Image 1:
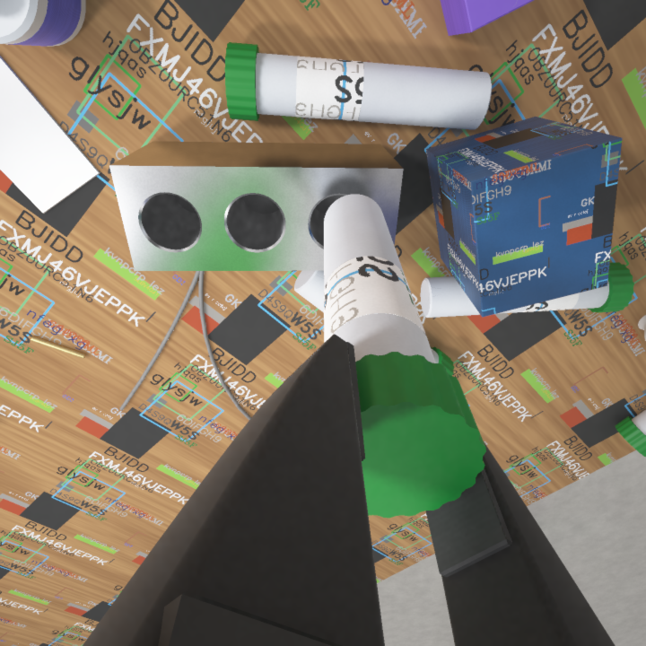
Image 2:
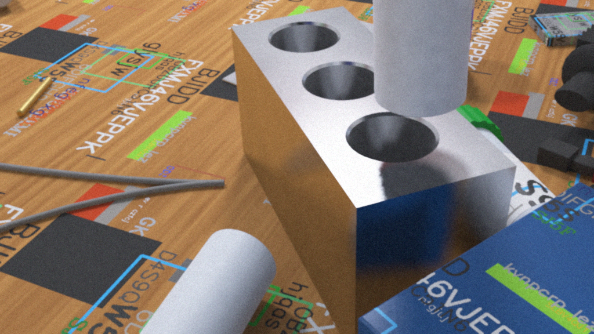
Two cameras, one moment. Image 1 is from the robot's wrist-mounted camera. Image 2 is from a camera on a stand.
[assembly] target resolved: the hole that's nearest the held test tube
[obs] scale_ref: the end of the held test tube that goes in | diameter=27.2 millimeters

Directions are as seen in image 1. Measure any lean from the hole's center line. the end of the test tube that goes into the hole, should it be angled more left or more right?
left
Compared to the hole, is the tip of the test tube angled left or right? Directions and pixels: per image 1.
Right.
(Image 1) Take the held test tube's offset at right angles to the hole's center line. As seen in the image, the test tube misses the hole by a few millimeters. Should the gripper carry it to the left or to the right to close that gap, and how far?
To the left, 7.1 mm
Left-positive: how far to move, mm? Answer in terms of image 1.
7.1 mm
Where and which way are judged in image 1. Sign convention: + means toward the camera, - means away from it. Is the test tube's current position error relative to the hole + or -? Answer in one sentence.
The error is +.
